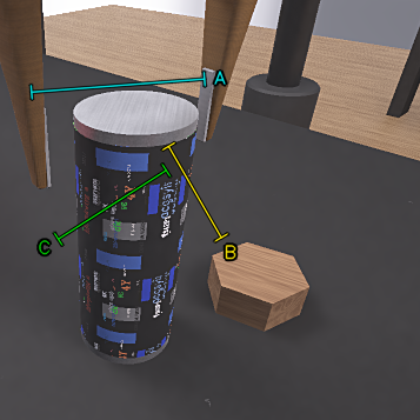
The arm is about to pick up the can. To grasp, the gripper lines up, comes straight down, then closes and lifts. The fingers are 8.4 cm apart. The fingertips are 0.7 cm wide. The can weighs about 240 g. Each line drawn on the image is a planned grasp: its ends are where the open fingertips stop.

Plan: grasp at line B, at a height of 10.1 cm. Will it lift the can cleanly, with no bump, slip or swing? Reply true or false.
false
